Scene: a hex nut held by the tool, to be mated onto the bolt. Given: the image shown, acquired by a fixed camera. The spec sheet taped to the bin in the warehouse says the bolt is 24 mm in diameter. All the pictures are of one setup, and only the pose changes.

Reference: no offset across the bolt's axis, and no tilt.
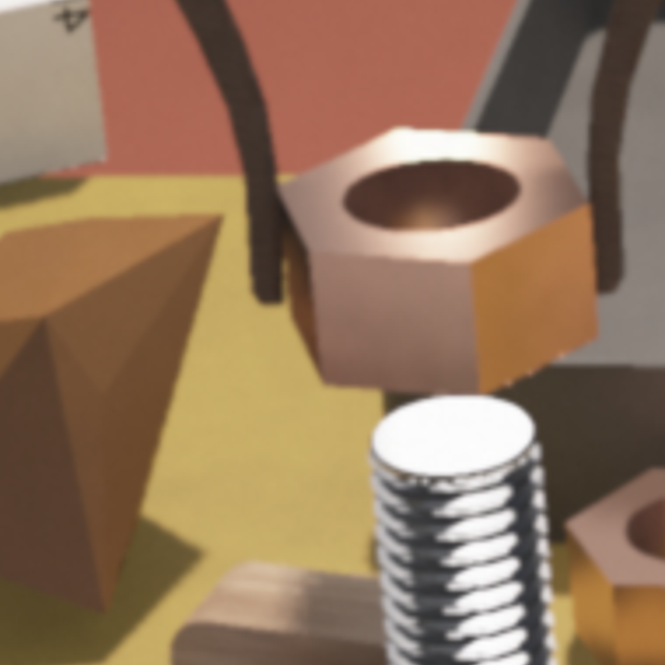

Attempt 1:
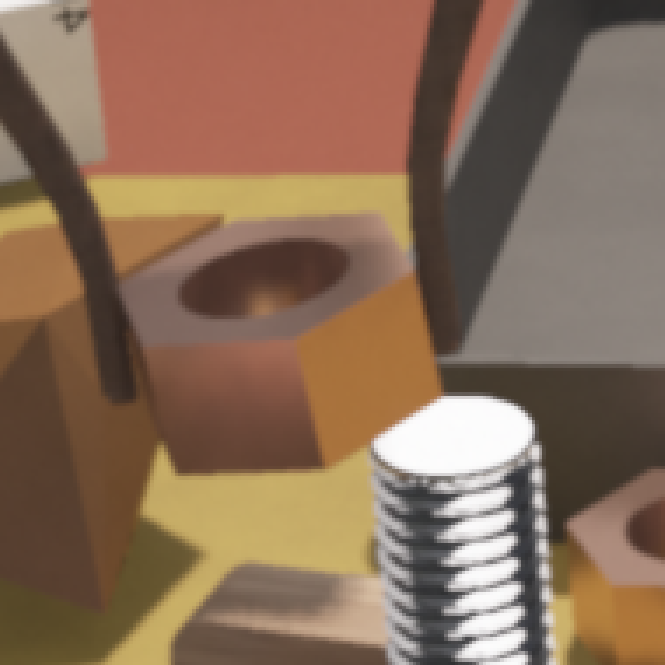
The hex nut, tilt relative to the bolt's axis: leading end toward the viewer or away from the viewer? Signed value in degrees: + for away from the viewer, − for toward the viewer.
-1

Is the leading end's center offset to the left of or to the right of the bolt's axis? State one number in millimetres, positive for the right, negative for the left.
-21.5
